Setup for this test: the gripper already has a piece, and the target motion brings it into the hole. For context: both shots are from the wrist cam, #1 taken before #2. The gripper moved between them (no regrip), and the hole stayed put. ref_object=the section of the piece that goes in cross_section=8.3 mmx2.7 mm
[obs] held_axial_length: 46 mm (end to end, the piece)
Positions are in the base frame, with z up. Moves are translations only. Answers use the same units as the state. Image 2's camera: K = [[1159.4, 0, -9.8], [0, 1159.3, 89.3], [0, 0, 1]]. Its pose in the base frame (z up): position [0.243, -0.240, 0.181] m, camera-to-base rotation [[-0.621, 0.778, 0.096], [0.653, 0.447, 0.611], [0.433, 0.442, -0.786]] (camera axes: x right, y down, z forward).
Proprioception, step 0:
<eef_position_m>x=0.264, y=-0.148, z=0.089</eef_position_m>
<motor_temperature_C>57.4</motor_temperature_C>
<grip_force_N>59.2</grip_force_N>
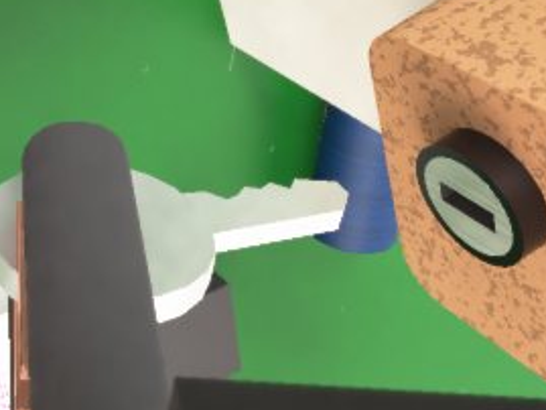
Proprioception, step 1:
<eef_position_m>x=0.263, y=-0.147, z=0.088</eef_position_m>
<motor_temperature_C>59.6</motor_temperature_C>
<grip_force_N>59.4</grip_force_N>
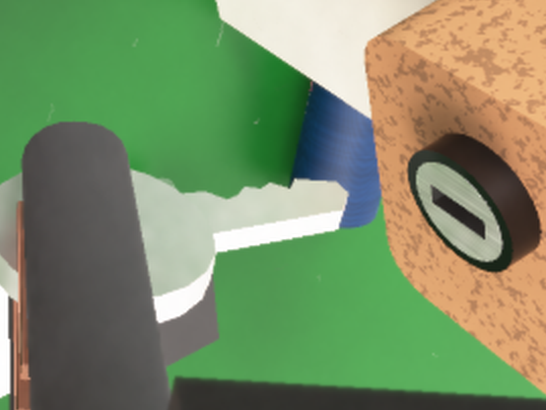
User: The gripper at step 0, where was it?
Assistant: x=0.264, y=-0.148, z=0.089
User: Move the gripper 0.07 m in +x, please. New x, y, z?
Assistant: x=0.333, y=-0.147, z=0.088
